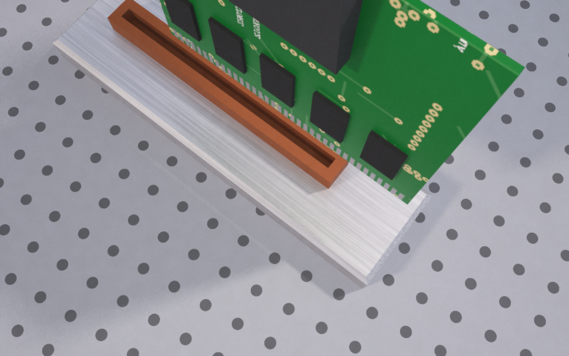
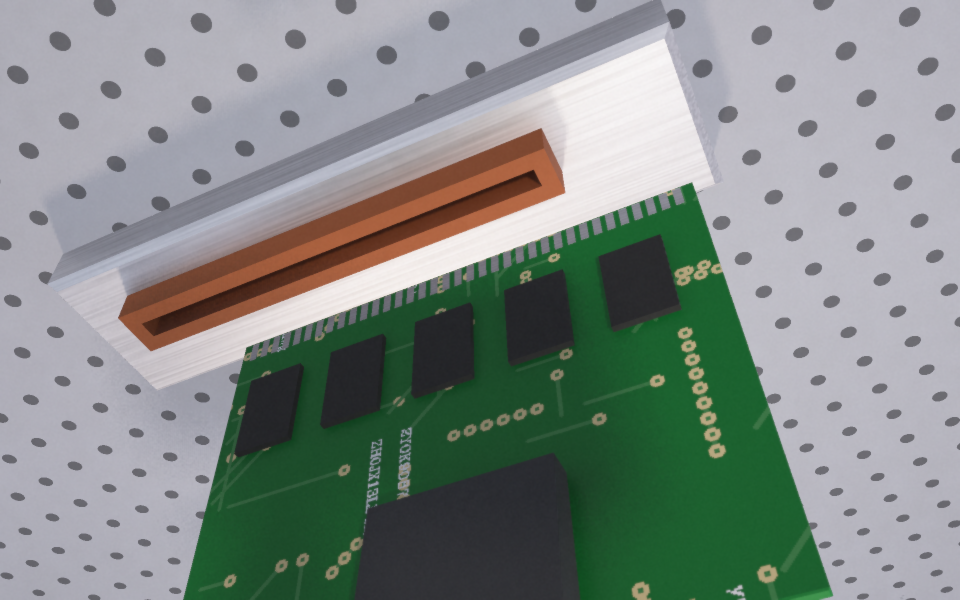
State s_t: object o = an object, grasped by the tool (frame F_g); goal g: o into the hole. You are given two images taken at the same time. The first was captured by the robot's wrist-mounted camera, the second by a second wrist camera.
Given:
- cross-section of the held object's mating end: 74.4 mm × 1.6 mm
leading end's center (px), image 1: (285, 112)
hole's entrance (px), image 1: (223, 84)
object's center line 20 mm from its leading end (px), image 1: (285, 74)
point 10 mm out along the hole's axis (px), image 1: (219, 67)
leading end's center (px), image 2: (455, 273)
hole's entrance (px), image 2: (330, 258)
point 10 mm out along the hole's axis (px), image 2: (323, 297)
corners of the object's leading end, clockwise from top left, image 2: (254, 343), (681, 185), (684, 193), (260, 349)
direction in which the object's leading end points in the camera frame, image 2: [-0.02, -0.66, 0.75]
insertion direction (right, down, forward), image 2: [-0.02, -0.66, 0.75]
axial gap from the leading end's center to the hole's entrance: 14.5 mm
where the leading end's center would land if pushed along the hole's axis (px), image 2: (455, 216)
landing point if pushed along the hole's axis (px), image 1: (285, 134)

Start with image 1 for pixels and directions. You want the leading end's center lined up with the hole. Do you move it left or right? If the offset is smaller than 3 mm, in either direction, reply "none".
left

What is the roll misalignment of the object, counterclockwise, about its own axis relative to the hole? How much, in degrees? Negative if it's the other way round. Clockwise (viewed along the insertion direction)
0

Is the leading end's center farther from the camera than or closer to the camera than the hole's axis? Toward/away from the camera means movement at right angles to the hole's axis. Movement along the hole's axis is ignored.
closer

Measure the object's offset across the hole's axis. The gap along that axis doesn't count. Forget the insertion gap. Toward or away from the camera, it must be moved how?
Away from the camera

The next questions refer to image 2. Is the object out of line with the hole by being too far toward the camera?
Yes

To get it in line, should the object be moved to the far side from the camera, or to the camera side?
To the far side from the camera, 11.4 mm.
